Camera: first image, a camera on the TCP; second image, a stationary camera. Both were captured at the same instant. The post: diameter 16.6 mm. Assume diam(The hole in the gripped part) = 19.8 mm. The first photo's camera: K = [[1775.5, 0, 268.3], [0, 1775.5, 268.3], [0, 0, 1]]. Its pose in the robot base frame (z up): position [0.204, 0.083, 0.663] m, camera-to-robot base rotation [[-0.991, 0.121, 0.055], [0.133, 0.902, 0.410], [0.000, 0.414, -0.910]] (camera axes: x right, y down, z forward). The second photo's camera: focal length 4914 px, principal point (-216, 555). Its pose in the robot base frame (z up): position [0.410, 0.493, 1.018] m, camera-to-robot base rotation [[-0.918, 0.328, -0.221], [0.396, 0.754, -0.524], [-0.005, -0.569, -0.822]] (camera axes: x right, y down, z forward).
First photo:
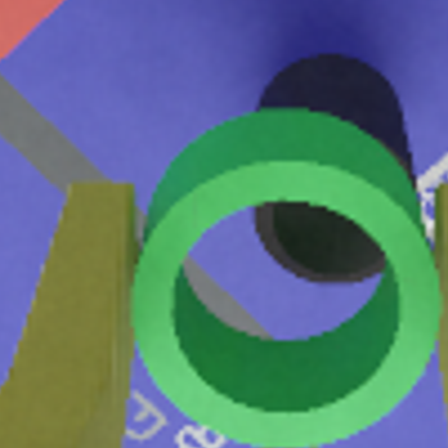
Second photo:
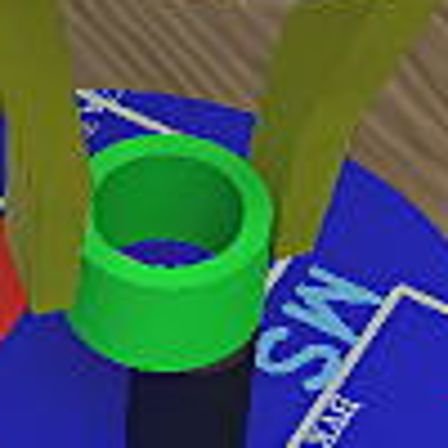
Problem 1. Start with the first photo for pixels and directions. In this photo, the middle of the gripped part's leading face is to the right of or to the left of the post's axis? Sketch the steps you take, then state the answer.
Leading end at (284, 243), post at (337, 217)
Gap along the axis ≈ 6.1 mm
Pushed straight on, it lands at (283, 218)
Its miss has a component of 53.4 px left
Scale that way ≈ 10.23 px/mm
Offset = 53.4 / 10.23 = 5.2 mm
=> Left
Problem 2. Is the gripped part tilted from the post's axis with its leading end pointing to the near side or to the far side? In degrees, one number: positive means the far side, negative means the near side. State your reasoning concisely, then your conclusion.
Leading end at (284, 243)
10 mm back along its center line: (285, 281)
If it were straight, that would be at (285, 288)
The difference has a component of 6.6 px to the near side
At about 10.13 px/mm, that's 6.6 / 10.13 = 0.7 mm
Its tail end leans asin(0.7 / 10) = 4° that way, so its leading end points to the far side
=> 4
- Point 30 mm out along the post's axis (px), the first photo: (350, 358)
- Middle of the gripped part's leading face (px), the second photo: (163, 295)
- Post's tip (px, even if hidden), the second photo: (197, 314)
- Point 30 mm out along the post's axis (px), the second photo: (212, 170)
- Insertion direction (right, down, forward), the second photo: [0.01, 0.57, 0.82]
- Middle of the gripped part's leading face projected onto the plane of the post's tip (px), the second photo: (160, 323)
